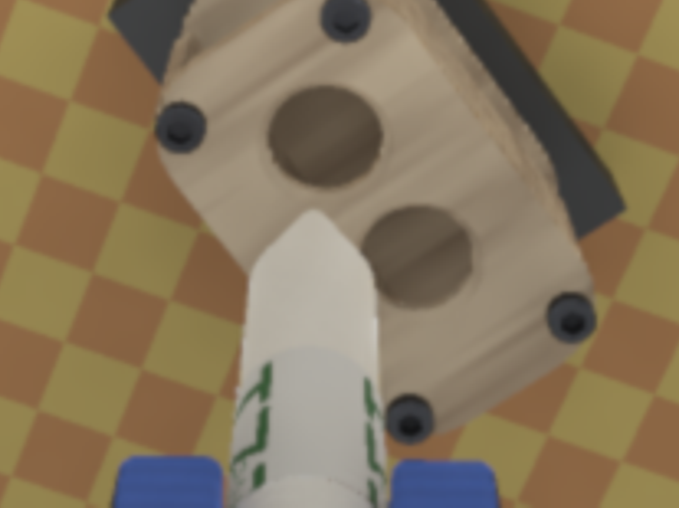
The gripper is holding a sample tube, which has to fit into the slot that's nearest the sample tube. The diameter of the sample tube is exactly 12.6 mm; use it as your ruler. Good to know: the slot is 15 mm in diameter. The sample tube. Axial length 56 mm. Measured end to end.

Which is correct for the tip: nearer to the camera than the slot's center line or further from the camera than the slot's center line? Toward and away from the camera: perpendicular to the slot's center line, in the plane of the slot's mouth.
Nearer

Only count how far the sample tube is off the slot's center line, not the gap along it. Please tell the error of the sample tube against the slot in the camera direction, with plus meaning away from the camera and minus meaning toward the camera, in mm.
-2.4 mm

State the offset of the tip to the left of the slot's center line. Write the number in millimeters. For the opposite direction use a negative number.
1.3

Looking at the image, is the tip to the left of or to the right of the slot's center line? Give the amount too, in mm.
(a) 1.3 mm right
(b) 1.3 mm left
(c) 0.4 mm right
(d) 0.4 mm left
b

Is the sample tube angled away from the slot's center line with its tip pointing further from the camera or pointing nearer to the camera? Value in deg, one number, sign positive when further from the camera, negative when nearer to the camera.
0

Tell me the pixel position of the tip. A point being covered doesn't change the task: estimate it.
(313, 223)

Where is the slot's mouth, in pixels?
(325, 144)

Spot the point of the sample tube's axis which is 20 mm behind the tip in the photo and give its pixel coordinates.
(310, 349)

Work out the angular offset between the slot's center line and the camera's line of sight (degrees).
29°

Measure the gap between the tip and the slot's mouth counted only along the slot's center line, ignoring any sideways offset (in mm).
20.8 mm

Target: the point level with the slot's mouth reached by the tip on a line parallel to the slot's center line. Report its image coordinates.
(315, 127)

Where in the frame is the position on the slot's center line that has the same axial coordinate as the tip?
(325, 243)
